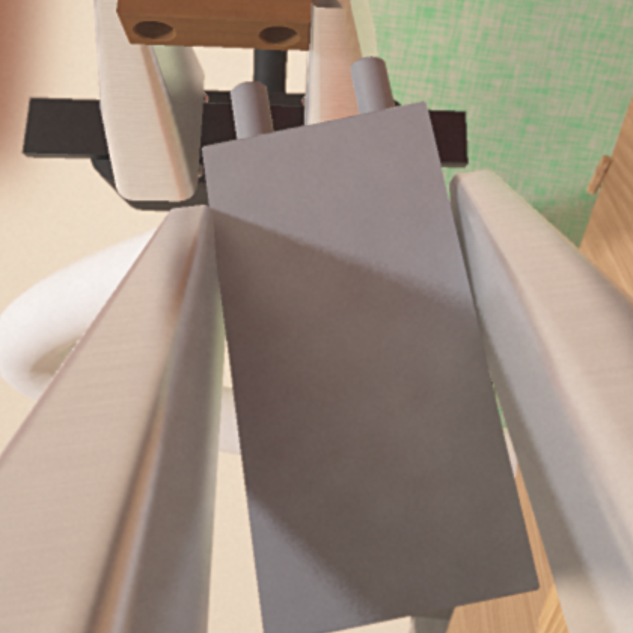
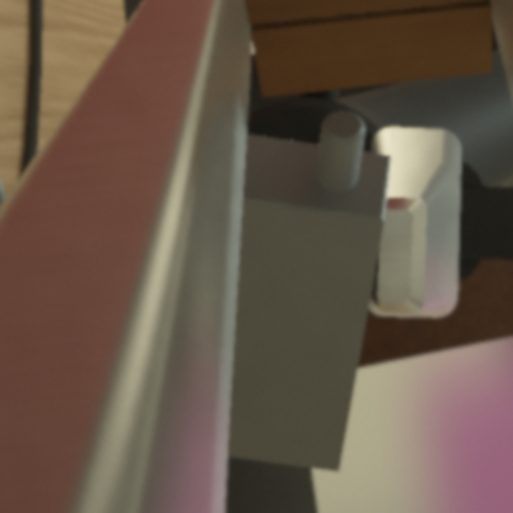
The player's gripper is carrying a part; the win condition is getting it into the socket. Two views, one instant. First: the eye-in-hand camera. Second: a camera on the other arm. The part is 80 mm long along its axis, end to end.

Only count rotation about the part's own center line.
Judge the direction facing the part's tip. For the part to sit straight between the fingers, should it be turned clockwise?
no

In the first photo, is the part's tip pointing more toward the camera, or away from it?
away
